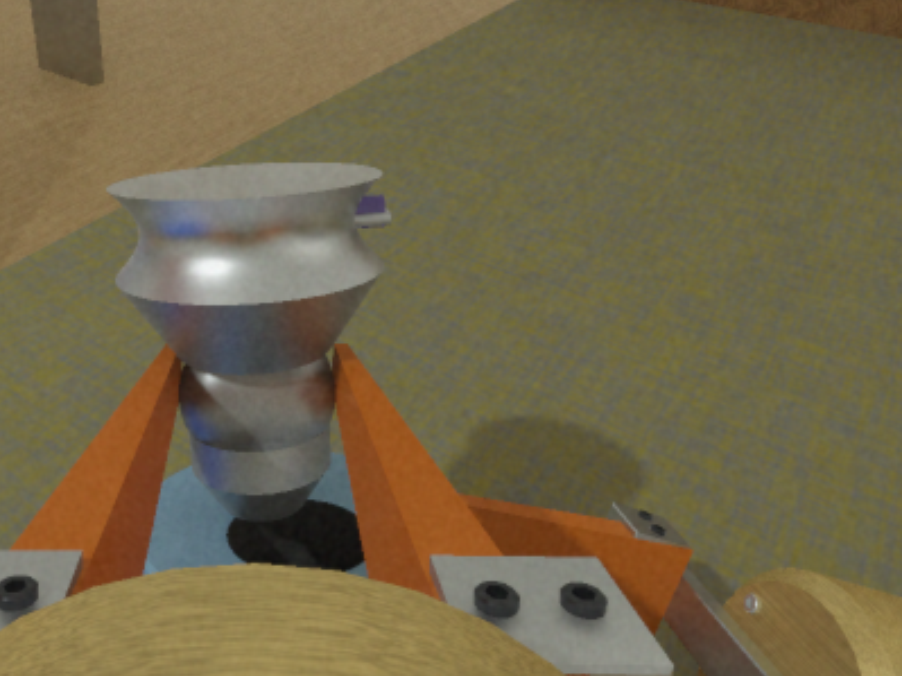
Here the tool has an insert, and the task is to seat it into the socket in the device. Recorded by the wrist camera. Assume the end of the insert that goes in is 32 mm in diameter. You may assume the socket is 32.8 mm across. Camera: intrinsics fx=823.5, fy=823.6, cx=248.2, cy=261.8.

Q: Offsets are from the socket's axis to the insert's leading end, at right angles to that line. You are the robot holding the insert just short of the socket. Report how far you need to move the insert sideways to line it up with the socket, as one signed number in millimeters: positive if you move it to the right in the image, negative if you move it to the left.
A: +8.4 mm

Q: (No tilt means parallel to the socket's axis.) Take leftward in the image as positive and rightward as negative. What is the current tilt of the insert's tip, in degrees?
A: -3.7°

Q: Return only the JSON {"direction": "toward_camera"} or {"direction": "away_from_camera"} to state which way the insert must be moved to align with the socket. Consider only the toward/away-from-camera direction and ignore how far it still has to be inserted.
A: {"direction": "toward_camera"}

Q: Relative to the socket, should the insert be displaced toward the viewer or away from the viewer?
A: Toward the viewer
